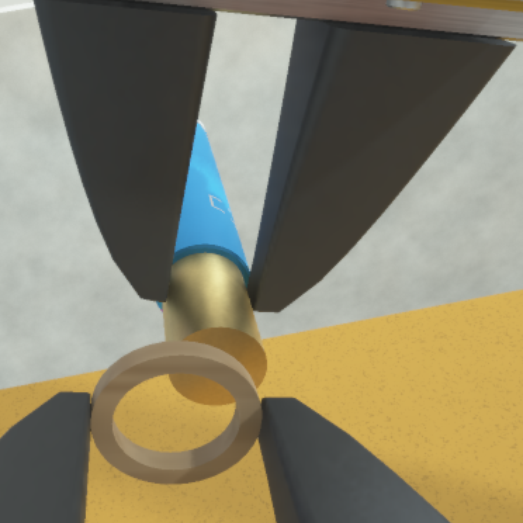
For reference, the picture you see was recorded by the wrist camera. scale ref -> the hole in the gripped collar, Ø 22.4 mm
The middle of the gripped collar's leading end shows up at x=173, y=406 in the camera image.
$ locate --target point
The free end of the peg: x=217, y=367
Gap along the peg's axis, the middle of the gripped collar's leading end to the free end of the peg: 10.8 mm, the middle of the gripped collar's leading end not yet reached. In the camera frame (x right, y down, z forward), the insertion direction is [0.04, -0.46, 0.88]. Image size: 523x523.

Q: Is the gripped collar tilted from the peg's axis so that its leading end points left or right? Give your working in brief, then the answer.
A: Leading end at x=173, y=406
10 mm back along its center line: x=179, y=448
If it were straight, that would be at x=177, y=448
The difference has a component of 2.6 px right
At about 6.0 px/mm, that's 2.6 / 6.0 = 0.4 mm
Its tail end leans asin(0.4 / 10) = 2° that way, so its leading end points left
So: left
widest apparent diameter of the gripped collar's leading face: 166 px
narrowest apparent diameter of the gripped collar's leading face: 126 px
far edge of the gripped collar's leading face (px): x=182, y=465
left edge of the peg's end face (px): x=168, y=373
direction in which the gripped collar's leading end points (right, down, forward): [0.00, -0.47, 0.88]
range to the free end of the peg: 13.4 cm
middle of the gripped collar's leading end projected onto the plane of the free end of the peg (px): x=170, y=368
